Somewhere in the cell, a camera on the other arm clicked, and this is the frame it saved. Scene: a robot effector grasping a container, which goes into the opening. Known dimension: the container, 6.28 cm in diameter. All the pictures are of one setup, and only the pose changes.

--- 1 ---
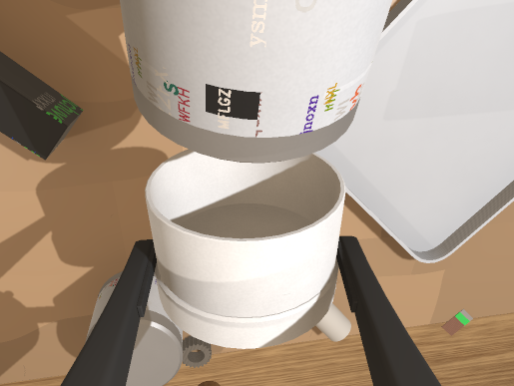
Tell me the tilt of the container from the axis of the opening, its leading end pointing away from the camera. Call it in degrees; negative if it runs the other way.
+15
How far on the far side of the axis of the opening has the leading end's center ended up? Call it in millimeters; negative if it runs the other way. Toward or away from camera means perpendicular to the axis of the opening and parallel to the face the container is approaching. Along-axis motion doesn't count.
-7

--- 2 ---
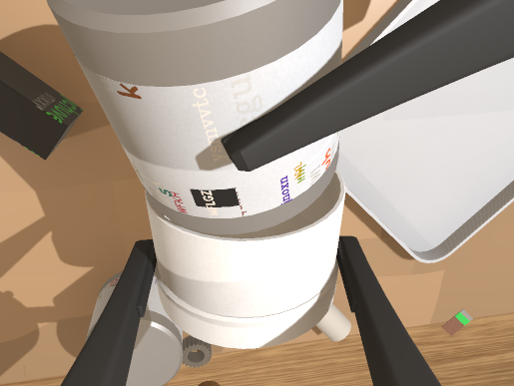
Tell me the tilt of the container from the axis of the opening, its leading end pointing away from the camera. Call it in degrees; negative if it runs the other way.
+18
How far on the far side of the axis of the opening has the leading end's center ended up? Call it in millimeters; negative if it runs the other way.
-4

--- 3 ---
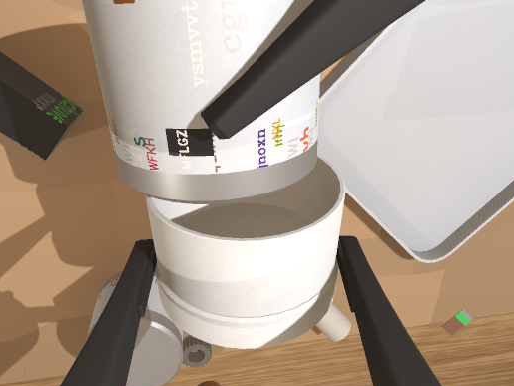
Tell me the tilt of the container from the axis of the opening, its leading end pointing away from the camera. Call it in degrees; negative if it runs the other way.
-6
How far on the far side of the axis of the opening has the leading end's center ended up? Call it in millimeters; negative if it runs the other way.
-4

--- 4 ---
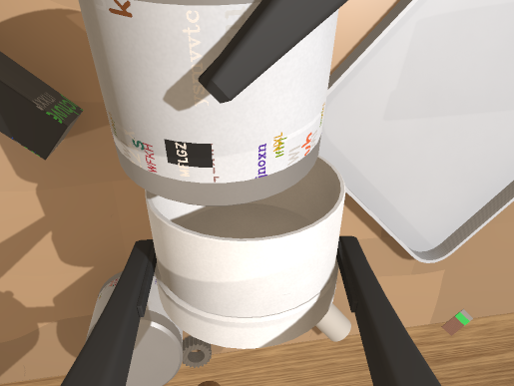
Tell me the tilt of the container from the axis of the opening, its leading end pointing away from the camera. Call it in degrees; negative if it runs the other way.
+8
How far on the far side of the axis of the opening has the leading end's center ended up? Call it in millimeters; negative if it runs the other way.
-3
